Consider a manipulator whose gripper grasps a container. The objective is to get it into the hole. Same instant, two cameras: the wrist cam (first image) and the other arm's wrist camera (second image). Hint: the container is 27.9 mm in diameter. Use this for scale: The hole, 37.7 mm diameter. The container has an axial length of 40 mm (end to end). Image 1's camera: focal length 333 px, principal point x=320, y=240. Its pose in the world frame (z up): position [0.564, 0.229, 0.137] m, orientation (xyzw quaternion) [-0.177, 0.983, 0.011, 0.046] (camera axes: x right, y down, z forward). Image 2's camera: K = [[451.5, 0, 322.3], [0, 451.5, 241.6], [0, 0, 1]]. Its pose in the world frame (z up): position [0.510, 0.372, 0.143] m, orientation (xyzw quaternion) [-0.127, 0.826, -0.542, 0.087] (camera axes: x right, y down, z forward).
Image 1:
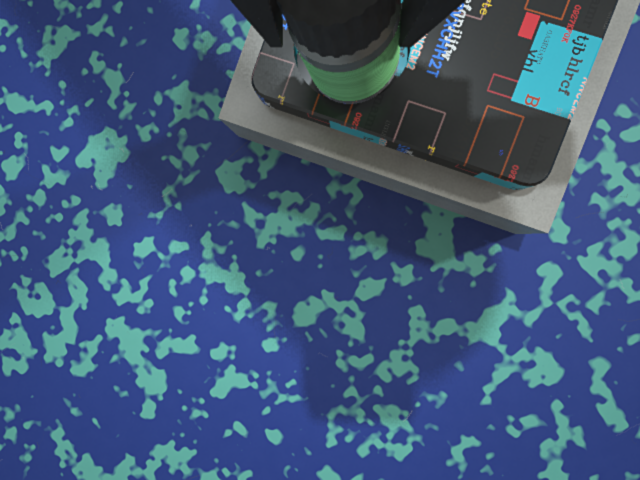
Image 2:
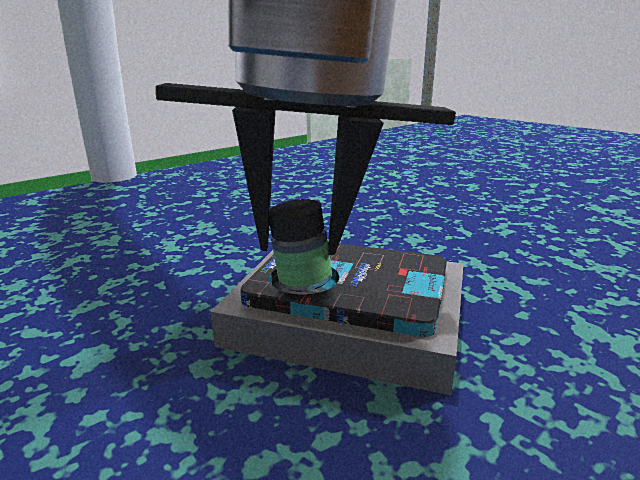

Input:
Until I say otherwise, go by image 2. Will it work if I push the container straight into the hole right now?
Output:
No. Tilt the container's upper end 7 degrees right, pivoting on its lower end. Move the container 7 mm away from the camera. Then guide it straight in.
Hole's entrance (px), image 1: x=351, y=43
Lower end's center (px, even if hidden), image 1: x=354, y=61
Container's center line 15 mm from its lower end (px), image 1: x=347, y=33
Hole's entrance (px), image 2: x=304, y=276
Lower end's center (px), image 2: x=306, y=280
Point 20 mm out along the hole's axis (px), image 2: x=303, y=242
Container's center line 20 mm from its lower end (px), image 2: x=300, y=245
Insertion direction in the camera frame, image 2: [0.01, 0.92, 0.40]
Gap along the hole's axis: 2 mm
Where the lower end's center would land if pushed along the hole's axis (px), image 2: x=306, y=282
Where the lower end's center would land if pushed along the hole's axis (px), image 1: x=354, y=64
